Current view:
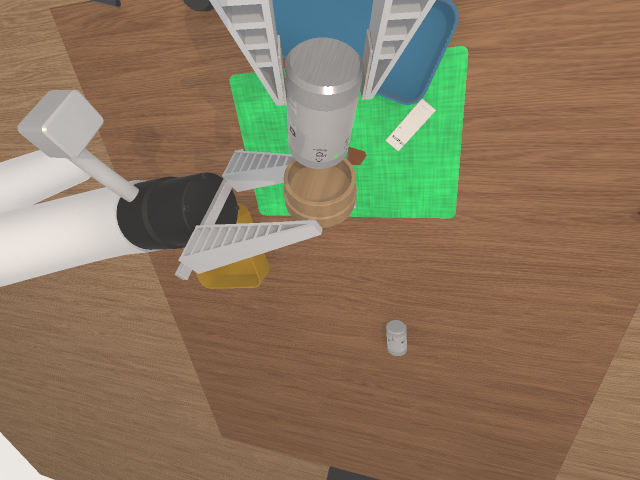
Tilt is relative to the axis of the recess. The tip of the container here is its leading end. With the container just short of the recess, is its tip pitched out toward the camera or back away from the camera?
Back away from the camera

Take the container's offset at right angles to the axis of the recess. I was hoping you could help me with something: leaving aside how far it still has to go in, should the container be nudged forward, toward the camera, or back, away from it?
back

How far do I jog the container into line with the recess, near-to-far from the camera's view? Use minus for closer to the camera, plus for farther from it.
+2.8 mm

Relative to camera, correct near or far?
Far

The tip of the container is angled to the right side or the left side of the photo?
It is angled to the left side.

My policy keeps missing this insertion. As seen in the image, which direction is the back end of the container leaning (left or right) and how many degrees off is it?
Right, 4 degrees
